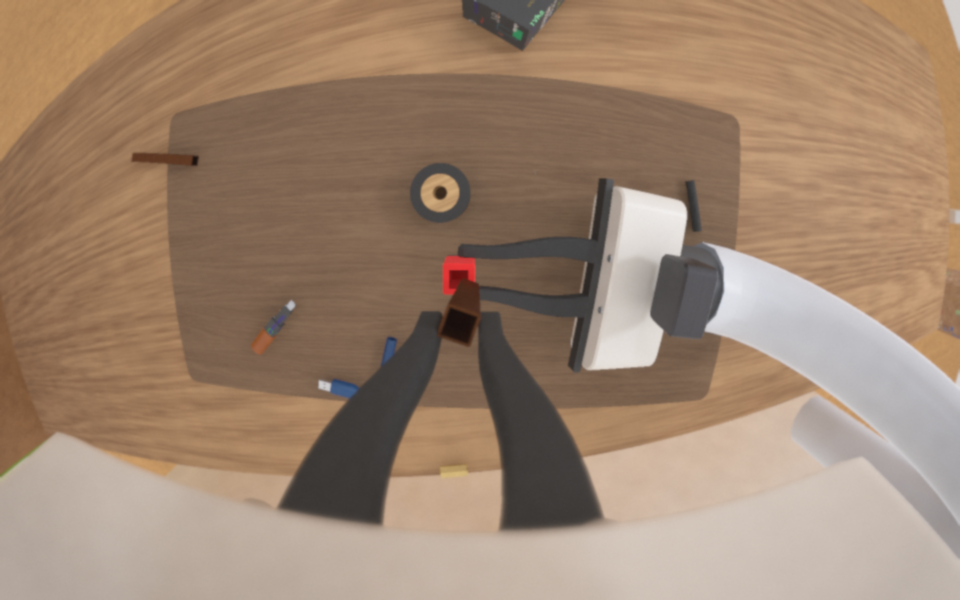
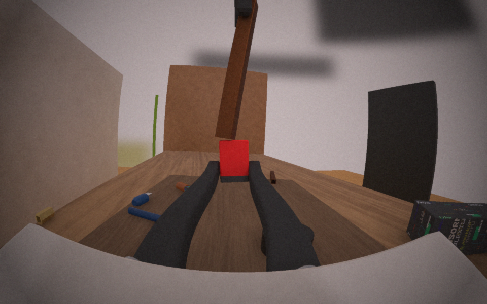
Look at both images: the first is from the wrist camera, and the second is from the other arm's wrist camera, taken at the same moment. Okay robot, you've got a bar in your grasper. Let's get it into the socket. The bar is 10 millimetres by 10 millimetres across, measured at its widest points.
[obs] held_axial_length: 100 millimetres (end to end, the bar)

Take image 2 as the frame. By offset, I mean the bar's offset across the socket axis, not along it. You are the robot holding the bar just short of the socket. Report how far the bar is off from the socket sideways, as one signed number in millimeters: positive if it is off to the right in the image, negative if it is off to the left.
-5 mm

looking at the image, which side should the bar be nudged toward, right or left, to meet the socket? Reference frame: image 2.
right

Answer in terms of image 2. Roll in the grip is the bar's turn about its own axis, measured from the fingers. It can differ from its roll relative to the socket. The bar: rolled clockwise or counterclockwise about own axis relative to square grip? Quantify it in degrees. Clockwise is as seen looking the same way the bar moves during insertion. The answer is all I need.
19 deg clockwise

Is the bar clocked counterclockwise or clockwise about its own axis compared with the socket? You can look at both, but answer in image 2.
Clockwise

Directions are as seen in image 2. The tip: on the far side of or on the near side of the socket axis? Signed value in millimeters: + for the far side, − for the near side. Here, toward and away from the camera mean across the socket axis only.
-5

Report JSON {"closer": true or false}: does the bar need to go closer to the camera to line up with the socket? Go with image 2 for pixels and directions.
{"closer": false}

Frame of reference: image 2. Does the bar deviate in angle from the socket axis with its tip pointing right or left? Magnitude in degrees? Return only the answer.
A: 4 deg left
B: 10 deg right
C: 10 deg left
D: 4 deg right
C
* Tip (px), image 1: (467, 289)
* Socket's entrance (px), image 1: (458, 279)
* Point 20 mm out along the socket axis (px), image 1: (456, 289)
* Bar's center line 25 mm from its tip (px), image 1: (466, 294)
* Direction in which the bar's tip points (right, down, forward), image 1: [0.00, -0.13, 0.99]
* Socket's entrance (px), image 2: (233, 140)
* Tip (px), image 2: (225, 138)
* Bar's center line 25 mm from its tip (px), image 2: (232, 97)
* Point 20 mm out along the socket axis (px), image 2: (232, 108)
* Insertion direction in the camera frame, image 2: [0.02, 1.00, 0.08]
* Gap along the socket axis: 1 mm
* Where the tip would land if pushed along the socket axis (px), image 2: (225, 140)
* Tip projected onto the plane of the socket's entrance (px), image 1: (467, 288)

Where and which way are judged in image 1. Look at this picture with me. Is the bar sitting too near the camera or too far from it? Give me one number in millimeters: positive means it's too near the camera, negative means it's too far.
-4 mm
